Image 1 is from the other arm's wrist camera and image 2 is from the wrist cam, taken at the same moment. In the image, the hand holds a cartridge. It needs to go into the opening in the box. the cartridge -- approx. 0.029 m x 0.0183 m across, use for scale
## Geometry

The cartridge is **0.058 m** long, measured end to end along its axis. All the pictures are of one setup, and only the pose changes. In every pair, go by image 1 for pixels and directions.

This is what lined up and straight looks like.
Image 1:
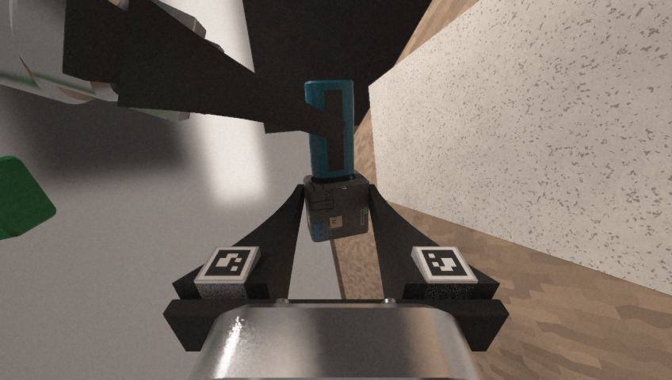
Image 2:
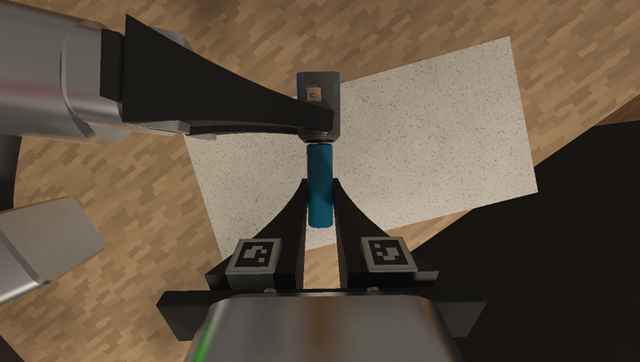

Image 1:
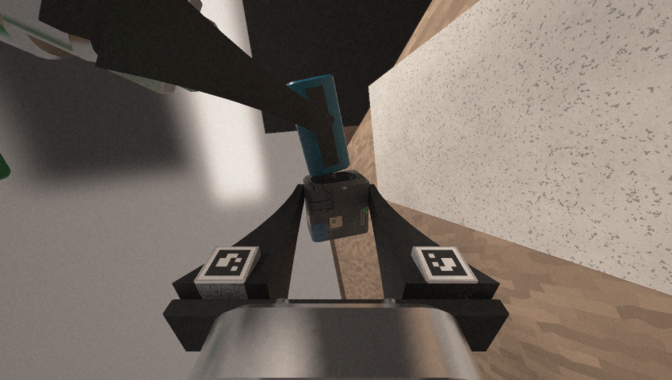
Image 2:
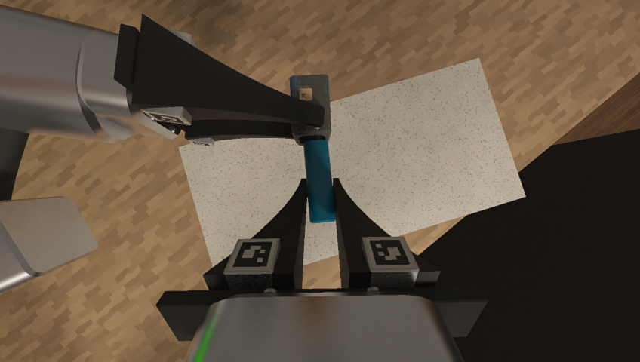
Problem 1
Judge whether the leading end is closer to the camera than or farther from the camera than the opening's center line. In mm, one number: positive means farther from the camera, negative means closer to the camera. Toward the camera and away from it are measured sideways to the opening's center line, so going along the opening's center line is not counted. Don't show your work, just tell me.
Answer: 2.1

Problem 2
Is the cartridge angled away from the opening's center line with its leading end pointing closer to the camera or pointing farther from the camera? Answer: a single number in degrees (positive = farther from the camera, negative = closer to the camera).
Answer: 0

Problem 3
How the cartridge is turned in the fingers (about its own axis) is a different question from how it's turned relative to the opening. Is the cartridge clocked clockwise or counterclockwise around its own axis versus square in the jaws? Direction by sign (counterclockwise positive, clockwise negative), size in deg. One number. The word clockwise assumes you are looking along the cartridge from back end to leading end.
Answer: 1

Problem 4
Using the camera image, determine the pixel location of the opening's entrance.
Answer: (333, 177)

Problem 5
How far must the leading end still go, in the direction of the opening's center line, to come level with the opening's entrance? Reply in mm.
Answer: 4.9 mm

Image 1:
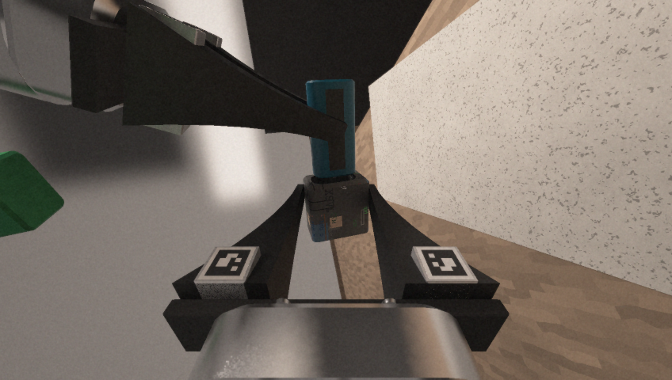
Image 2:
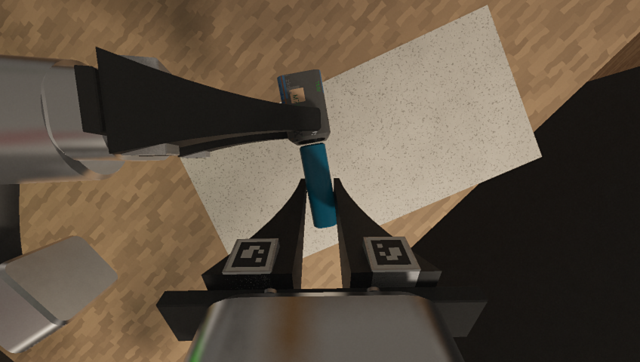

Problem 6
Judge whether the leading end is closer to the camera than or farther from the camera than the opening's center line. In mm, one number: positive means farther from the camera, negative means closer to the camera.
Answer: 0.4

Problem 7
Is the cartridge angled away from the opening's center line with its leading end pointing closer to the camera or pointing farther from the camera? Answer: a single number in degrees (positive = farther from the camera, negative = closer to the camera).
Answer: 0

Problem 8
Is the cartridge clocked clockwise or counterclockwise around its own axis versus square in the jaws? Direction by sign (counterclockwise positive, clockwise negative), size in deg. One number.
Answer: 0

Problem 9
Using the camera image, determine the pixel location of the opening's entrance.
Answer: (333, 177)

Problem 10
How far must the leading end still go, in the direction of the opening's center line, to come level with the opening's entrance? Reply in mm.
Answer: 2.9 mm

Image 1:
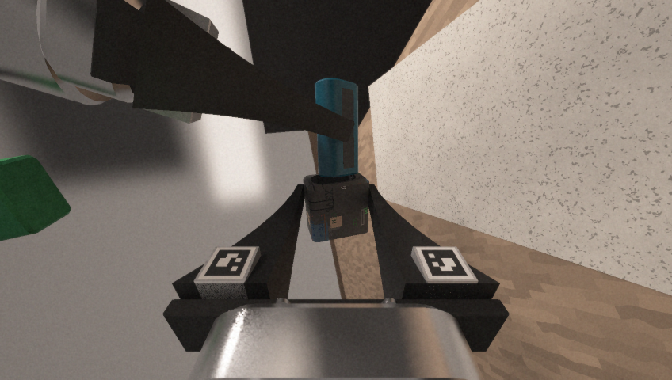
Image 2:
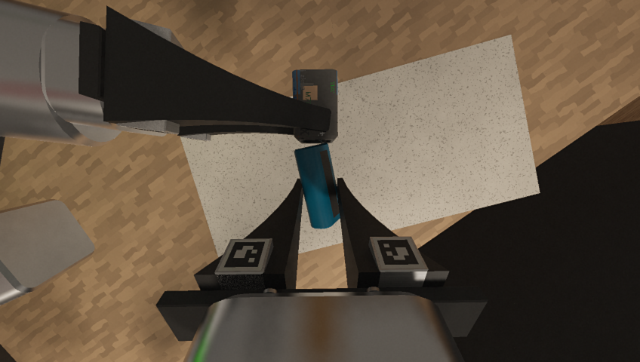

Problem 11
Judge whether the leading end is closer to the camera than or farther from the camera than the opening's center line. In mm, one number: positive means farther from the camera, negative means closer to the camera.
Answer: -2.9

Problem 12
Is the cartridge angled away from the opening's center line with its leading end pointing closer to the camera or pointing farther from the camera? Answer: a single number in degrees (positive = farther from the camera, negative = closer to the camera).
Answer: -12

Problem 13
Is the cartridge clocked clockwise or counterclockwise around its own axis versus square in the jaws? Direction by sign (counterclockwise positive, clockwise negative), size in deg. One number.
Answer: 30

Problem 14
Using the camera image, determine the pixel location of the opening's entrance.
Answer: (333, 177)

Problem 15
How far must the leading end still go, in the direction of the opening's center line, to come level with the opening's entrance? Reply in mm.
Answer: 2.8 mm
